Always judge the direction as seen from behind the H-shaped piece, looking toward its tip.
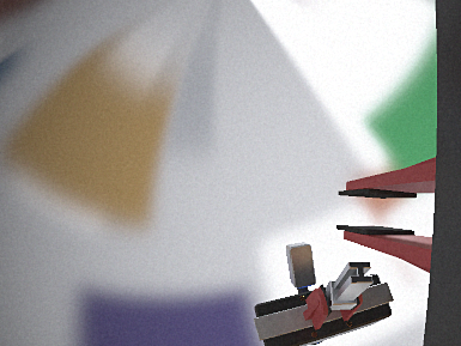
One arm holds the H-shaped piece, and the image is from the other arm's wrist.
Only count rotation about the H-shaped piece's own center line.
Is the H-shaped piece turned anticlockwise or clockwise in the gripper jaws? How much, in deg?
14° anticlockwise
